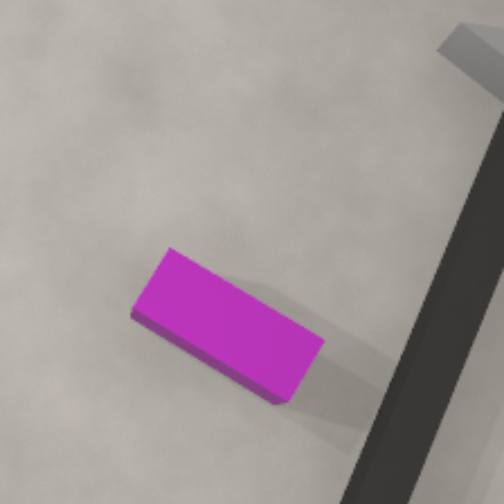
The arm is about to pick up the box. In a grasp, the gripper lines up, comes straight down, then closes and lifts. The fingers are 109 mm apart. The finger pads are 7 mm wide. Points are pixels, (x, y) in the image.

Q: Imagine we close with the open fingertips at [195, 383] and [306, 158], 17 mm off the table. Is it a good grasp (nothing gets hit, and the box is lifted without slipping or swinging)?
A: Yes
